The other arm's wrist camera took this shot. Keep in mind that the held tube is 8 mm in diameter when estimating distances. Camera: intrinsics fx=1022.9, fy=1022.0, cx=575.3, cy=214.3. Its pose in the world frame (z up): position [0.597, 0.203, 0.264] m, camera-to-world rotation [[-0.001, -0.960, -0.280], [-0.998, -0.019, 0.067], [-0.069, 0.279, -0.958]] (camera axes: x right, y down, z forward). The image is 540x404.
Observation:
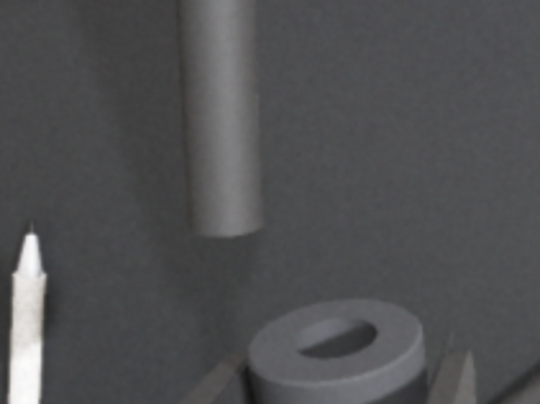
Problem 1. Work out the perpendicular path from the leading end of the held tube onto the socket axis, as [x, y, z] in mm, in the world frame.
[0.4, -10.4, -1.2]
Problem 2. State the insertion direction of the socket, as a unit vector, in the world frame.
[-0.99, -0.02, -0.11]
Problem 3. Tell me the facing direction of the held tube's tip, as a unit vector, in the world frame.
[-1.00, 0.04, 0.02]
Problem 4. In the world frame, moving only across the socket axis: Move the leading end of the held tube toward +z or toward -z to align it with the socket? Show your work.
Move to the right ≈ 10.1 mm, along [0.06, -0.92, -0.38]
Move away from the viewer ≈ -2.8 mm, along [0.09, 0.38, -0.92]
z: 10.1 × -0.38 + -2.8 × -0.92 = -1.3 mm
=> -z
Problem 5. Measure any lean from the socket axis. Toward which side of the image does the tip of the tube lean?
Left
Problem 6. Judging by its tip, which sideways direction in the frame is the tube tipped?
Left
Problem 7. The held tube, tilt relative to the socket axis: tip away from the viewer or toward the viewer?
toward
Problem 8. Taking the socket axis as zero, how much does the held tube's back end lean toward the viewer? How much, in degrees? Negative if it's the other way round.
-5
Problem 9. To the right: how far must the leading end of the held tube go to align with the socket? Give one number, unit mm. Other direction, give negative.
10.1
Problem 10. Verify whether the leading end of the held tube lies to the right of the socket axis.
no
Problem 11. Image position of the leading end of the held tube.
(225, 226)
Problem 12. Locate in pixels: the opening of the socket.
(335, 337)
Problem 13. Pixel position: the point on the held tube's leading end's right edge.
(262, 224)
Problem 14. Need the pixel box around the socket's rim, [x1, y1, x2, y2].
[292, 317, 377, 358]
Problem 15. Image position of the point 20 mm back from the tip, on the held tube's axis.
(217, 48)
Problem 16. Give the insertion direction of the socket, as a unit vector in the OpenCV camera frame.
[0.03, 0.92, 0.38]
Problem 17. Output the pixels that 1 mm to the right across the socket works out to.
8.7
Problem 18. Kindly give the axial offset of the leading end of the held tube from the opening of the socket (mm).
15.0 mm
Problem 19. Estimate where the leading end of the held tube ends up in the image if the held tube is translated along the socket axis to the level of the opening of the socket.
(246, 342)
